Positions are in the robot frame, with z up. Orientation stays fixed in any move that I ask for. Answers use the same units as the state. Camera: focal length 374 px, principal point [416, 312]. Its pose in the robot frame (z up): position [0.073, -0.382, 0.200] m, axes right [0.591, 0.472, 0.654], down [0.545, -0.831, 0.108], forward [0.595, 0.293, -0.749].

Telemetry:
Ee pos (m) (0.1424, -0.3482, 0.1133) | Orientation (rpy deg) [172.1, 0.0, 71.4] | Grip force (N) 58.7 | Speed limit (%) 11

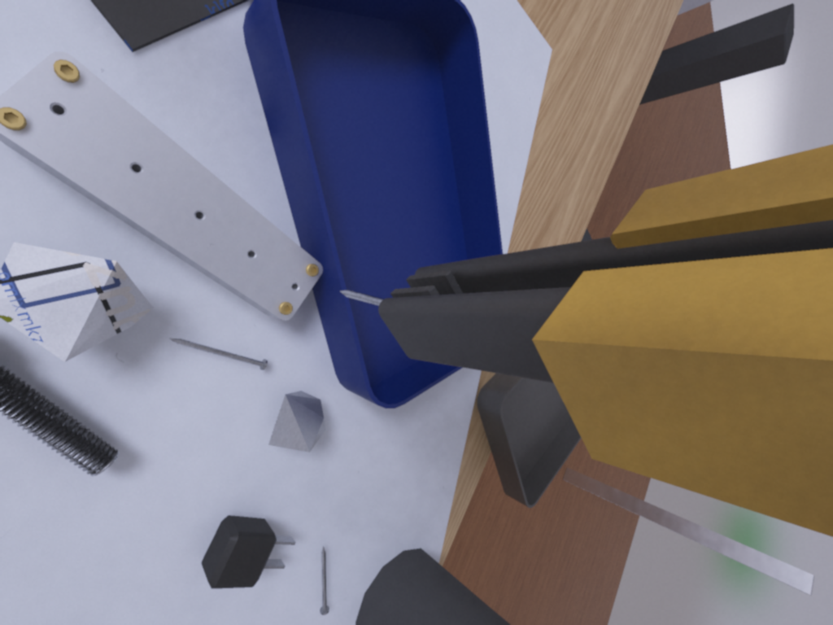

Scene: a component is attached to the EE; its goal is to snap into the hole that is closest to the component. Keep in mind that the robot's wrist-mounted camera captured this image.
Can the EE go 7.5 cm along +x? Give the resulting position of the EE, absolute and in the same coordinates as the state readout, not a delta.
(0.2174, -0.3482, 0.1133)
